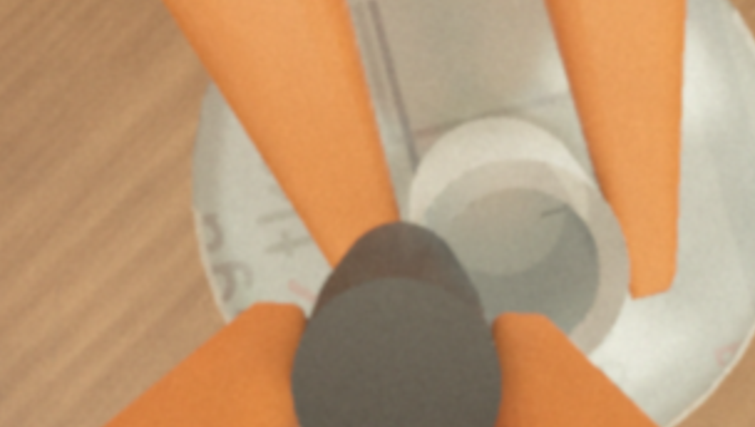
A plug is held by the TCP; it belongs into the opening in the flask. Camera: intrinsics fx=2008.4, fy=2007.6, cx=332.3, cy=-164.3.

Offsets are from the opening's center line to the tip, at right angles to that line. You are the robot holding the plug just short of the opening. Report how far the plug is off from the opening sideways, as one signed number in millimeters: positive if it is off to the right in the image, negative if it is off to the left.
-9.6 mm

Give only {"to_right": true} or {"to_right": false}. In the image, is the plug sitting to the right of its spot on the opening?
{"to_right": false}

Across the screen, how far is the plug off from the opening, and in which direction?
9.6 mm to the left

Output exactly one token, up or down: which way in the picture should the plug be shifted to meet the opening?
up

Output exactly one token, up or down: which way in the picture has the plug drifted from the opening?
down

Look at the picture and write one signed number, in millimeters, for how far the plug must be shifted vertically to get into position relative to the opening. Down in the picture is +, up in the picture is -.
-1.2 mm
